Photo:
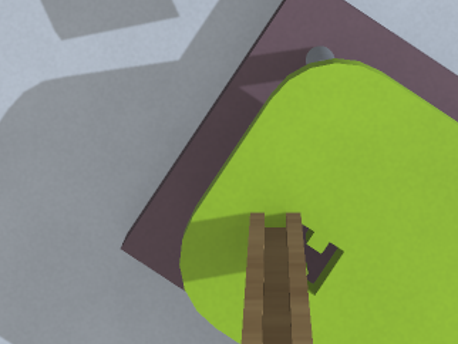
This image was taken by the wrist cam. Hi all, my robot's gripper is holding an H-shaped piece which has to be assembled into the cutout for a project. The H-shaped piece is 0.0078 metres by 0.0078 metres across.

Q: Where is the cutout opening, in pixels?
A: x=307, y=259
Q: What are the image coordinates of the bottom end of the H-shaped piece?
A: x=275, y=237
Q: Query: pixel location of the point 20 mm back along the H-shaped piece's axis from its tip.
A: x=276, y=300
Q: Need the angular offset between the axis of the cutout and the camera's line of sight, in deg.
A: 23.7
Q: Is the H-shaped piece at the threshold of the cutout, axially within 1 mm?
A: yes
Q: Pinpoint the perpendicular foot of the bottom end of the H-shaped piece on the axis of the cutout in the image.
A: x=307, y=259
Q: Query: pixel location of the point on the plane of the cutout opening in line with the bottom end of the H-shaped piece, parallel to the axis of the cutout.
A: x=275, y=237
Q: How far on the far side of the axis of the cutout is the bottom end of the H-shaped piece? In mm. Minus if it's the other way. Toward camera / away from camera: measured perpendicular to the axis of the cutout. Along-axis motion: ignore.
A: -3.7
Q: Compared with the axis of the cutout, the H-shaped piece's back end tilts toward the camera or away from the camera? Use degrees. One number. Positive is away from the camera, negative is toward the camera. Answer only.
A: 0.0
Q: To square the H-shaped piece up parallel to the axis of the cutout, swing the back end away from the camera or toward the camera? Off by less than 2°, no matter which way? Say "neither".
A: neither
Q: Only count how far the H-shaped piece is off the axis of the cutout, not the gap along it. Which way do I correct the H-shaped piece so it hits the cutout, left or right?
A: right
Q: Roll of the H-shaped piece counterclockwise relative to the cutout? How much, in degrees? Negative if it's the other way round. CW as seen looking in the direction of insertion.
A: 33.6
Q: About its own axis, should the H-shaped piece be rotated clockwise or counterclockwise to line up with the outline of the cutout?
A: clockwise
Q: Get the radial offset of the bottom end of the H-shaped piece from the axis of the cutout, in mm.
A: 6.0
